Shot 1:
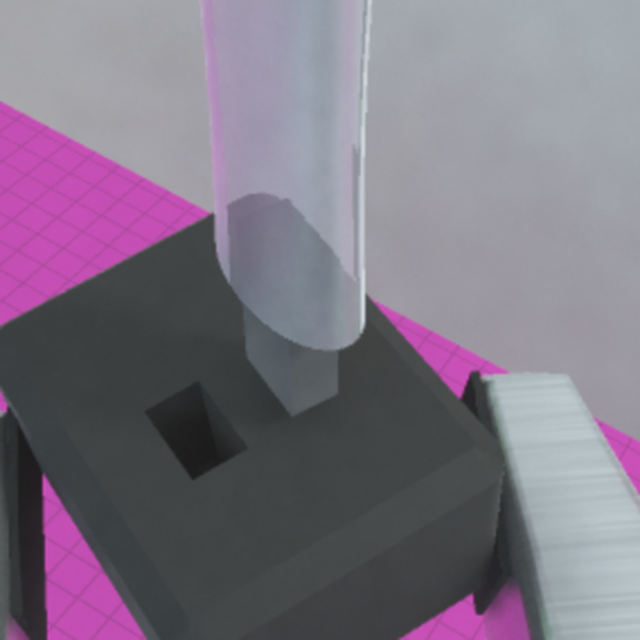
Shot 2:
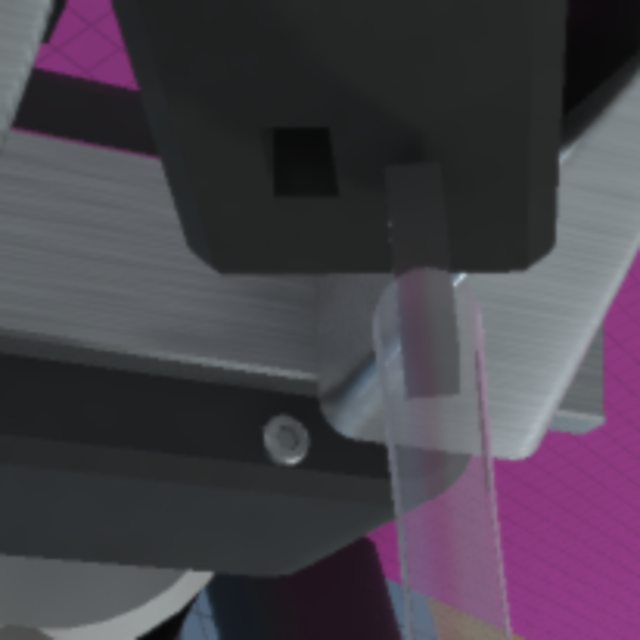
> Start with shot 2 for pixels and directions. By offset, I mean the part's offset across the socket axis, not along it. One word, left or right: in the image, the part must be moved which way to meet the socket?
left
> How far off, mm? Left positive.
-7.4 mm
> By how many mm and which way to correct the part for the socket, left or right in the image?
7.4 mm left
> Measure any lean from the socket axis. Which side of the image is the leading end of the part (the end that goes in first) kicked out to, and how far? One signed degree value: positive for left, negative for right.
5°
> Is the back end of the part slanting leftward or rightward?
It slants rightward.
